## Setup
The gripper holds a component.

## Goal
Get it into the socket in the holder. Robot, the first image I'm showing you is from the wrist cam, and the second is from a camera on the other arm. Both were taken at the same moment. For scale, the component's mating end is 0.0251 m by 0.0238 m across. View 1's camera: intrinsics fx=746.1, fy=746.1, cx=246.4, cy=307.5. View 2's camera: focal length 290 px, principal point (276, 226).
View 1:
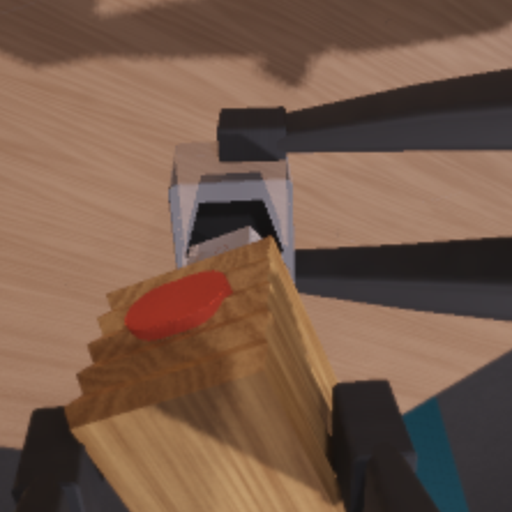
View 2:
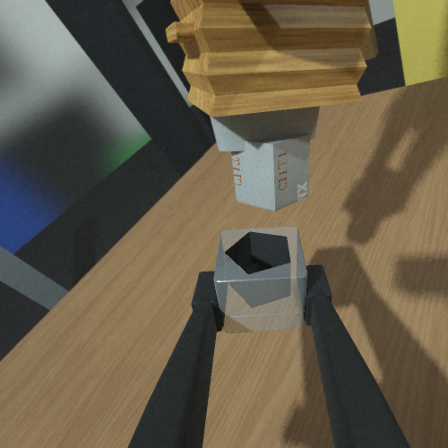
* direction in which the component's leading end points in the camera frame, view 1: [0.04, -0.56, 0.83]
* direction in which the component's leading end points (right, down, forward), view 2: [0.03, 0.86, 0.51]
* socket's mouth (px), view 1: (233, 240)
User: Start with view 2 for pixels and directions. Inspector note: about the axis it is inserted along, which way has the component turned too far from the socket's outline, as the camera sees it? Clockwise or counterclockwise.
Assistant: counterclockwise
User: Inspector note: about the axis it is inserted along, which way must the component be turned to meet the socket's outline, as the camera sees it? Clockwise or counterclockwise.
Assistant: clockwise
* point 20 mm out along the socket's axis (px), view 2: (257, 208)
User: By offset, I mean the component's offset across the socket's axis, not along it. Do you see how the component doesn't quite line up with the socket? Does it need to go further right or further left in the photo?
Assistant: It needs to go further left.
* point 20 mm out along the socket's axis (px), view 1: (233, 277)
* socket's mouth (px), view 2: (260, 250)
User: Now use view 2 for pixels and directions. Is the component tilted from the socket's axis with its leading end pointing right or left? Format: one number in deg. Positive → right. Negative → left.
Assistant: +0.3
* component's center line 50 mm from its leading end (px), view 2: (264, 27)
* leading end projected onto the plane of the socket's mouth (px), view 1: (236, 221)
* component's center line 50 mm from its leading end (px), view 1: (223, 405)
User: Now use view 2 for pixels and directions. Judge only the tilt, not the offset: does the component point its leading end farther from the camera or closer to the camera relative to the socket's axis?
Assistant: closer
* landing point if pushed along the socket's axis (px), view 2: (273, 251)
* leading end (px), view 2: (271, 195)
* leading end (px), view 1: (237, 270)
